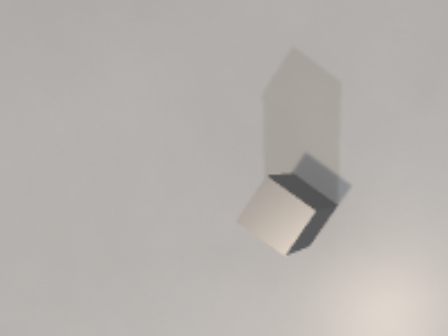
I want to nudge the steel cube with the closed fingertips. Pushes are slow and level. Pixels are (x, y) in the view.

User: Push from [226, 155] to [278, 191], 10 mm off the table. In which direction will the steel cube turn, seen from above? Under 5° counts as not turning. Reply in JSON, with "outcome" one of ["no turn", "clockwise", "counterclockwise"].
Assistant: {"outcome": "clockwise"}
